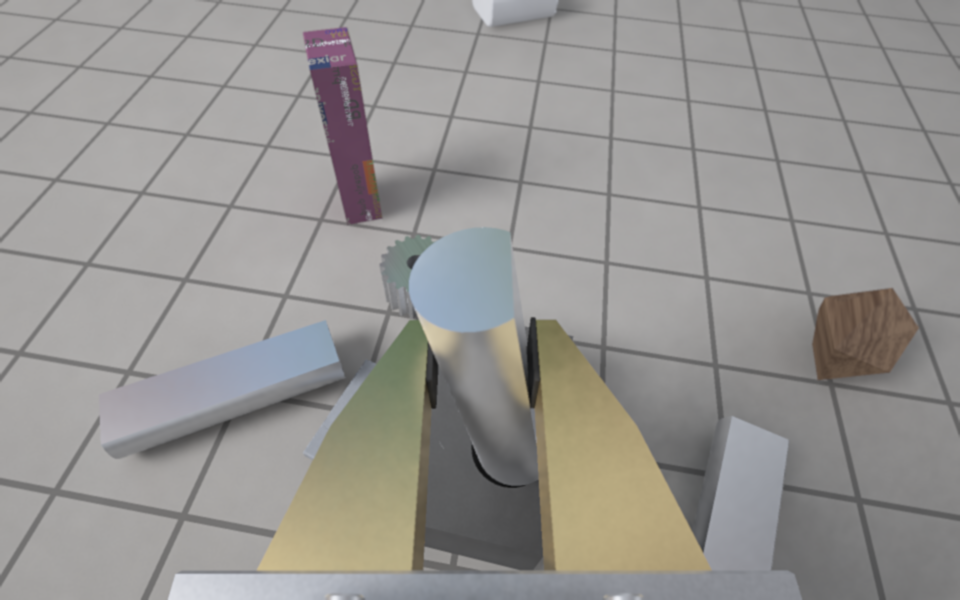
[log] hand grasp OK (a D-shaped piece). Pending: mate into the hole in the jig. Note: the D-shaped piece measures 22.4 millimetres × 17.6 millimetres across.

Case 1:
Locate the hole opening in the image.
[510, 448]
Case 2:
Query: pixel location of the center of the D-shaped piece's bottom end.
[516, 444]
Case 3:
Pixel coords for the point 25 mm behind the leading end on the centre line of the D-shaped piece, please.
[507, 405]
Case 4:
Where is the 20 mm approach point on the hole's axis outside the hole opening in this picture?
[516, 422]
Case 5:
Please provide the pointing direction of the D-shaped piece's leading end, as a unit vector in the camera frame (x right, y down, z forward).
[0.15, 0.60, 0.79]
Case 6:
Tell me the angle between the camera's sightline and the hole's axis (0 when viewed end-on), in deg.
20
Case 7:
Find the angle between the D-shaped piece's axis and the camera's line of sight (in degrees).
22
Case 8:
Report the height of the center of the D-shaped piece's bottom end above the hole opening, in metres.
0.009
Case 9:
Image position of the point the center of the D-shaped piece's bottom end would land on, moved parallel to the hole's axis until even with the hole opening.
[514, 455]
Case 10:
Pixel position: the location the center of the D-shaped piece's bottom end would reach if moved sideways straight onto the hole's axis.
[512, 437]
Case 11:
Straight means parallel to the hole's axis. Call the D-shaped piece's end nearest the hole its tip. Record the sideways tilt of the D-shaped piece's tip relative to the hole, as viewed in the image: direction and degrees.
Right, 11°
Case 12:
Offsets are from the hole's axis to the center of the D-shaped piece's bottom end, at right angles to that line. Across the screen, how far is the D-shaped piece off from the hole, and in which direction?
2 mm to the right
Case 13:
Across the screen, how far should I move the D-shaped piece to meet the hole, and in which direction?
2 mm to the left
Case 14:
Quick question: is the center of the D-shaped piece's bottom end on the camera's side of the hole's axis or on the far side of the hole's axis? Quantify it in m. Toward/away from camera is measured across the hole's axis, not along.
0.002 m to the camera's side
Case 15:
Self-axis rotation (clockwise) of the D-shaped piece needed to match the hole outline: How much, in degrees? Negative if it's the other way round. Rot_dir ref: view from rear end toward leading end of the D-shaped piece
+12
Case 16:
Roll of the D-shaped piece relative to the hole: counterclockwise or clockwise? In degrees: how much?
12 degrees counterclockwise
